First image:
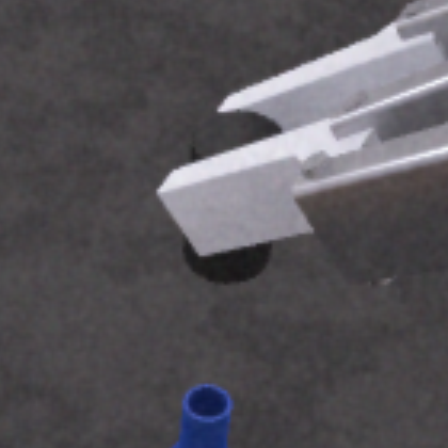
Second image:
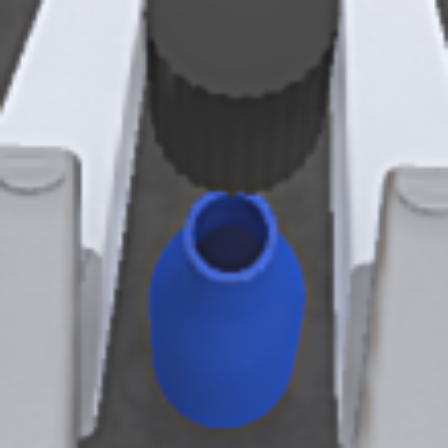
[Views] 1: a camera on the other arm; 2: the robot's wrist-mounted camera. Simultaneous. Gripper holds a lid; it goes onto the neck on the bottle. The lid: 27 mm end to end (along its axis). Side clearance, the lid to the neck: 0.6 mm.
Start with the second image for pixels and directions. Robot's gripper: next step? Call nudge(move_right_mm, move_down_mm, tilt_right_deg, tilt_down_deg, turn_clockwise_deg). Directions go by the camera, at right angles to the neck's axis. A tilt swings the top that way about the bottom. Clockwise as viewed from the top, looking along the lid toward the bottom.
nudge(0.0, -0.2, 0, 0, 0)
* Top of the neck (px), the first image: (207, 402)
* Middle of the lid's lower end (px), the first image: (226, 253)
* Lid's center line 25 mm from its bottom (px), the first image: (238, 147)
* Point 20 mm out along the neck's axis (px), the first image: (215, 338)
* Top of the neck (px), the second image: (230, 233)
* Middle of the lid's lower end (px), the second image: (237, 107)
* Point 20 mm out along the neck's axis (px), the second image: (233, 179)
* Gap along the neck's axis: 43 mm
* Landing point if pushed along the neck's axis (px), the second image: (230, 235)
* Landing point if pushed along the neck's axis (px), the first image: (208, 402)
